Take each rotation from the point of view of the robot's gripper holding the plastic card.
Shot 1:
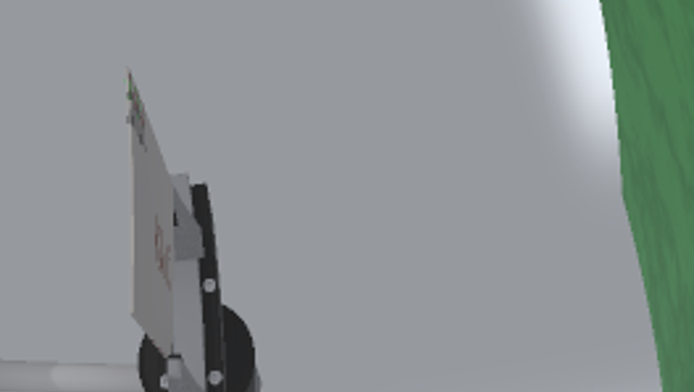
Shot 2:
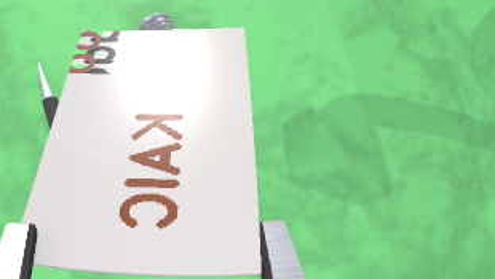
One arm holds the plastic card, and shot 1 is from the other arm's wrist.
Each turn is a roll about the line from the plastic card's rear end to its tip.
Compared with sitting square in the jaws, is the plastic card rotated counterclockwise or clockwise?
counterclockwise
